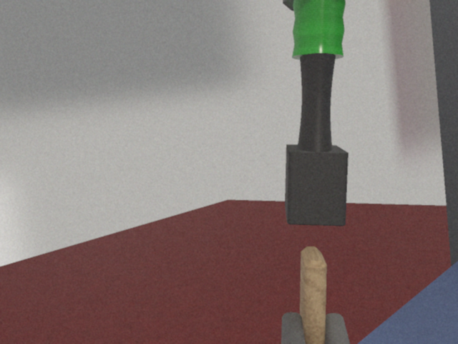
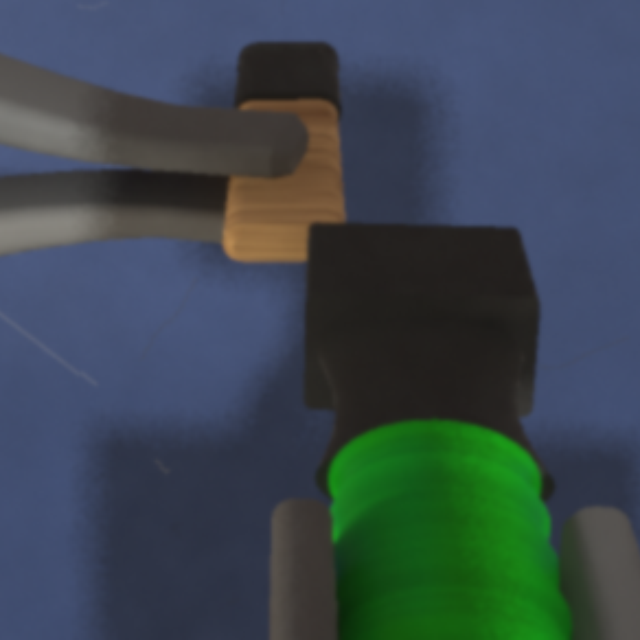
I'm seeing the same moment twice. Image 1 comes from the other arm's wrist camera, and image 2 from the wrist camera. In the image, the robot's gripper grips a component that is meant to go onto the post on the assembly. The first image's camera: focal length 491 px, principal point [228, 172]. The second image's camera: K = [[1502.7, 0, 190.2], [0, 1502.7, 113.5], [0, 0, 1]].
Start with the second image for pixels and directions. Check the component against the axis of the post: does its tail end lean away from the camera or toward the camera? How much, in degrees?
Away, 0.5°
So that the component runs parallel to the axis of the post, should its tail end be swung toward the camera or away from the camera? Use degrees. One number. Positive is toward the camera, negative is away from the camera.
0.5
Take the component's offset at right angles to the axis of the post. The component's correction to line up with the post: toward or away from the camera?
Toward
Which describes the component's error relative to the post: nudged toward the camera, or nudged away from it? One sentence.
It's nudged away from the camera.
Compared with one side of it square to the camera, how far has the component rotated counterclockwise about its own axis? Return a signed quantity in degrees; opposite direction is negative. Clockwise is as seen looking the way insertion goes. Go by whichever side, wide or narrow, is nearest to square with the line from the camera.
-7.9
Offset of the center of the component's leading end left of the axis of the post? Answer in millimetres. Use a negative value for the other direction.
-14
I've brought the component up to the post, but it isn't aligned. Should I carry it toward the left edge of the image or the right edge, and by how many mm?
The left edge, 14 mm
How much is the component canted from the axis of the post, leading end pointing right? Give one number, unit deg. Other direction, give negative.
1.2
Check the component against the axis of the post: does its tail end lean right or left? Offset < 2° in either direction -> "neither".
neither
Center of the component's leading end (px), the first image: [312, 214]
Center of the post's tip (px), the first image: [313, 253]
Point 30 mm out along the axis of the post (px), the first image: [315, 122]
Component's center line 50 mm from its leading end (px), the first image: [318, 14]
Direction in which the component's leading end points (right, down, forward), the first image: [-0.01, 0.99, 0.14]
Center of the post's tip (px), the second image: [284, 246]
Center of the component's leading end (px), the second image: [411, 278]
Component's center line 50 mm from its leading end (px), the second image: [442, 555]
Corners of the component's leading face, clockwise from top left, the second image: [307, 220], [521, 225], [513, 336], [306, 330]
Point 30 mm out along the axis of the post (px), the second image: [282, 375]
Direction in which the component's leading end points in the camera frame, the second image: [0.09, -0.35, 0.93]
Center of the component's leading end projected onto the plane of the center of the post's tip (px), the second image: [407, 255]
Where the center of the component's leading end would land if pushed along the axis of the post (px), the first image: [312, 238]
